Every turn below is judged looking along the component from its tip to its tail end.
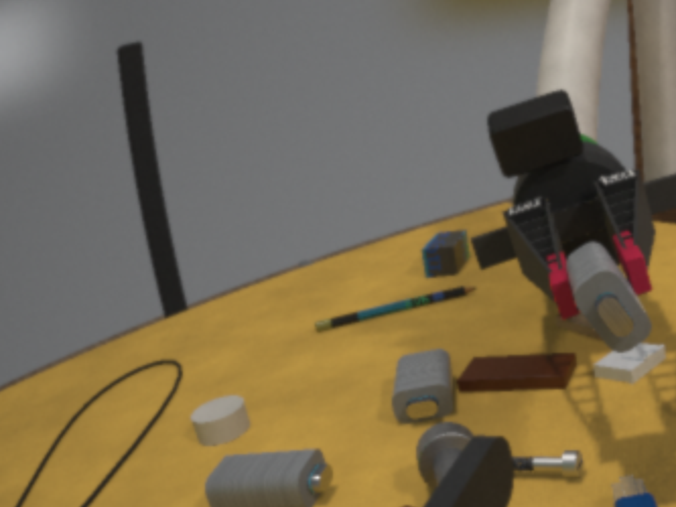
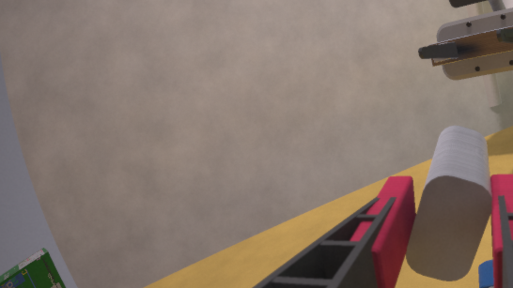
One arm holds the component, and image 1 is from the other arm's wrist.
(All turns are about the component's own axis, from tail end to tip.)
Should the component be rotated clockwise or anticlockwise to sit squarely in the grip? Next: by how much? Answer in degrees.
Clockwise, 19°
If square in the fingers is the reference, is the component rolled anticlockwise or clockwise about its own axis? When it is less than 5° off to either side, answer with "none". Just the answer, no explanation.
Anticlockwise
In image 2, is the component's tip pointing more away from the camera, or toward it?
Away
